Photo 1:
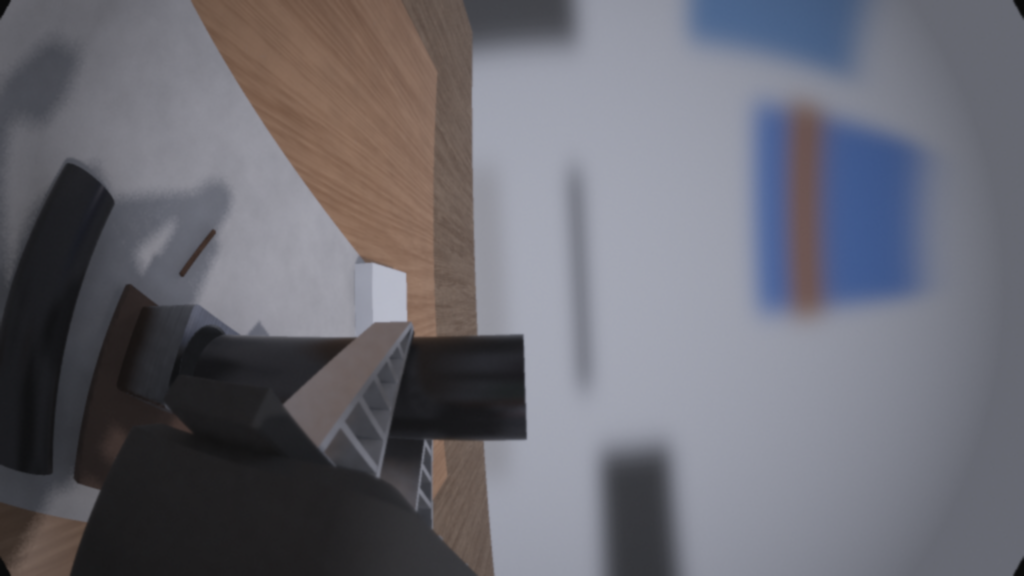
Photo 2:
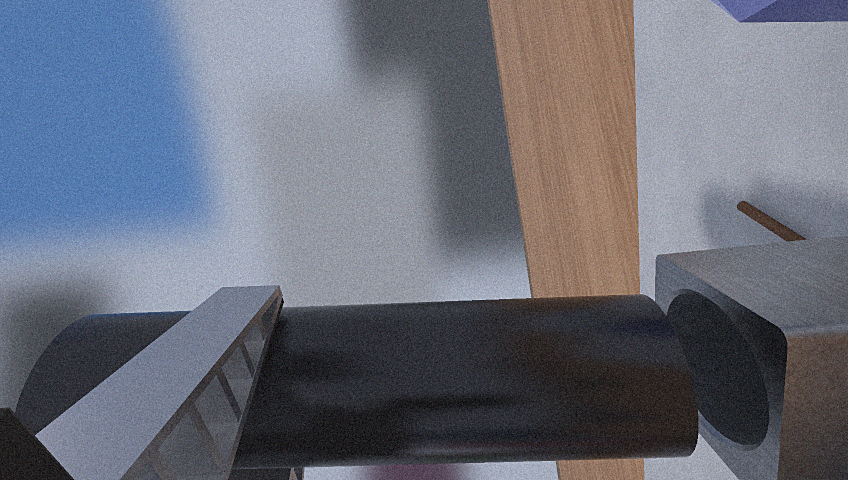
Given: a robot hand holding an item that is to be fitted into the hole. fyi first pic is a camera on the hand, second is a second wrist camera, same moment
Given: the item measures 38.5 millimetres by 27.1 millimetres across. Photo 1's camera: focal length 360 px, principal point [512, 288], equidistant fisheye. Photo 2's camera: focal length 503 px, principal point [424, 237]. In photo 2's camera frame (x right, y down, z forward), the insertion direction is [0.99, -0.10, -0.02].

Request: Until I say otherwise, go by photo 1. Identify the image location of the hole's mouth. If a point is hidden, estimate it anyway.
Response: [206, 369]

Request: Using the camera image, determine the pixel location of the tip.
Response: [219, 371]

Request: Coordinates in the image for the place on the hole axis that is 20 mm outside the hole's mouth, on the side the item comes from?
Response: [231, 372]

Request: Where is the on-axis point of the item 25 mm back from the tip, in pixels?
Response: [257, 376]

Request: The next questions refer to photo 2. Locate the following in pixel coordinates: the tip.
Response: [657, 368]

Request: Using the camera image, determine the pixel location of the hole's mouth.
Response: [704, 363]

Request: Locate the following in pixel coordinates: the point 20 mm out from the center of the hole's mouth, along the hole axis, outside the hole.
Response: [614, 371]

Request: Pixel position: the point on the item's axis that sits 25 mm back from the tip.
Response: [543, 372]

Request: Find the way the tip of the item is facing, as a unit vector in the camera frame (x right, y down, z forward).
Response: [1.00, -0.04, -0.03]

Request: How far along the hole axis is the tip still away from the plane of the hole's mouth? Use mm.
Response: 10.6 mm

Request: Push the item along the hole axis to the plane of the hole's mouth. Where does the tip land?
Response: [705, 363]

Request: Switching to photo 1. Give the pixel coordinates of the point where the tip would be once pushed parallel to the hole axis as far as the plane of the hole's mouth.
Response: [206, 369]

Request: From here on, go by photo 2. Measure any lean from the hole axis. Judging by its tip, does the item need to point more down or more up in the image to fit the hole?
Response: up

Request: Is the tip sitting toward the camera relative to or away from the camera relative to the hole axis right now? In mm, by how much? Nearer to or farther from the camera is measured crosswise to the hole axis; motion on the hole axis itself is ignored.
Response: Toward, 0.3 mm

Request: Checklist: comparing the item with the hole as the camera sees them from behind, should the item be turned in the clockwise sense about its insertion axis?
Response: No

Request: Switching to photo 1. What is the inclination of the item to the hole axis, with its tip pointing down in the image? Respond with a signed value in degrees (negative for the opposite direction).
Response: 1
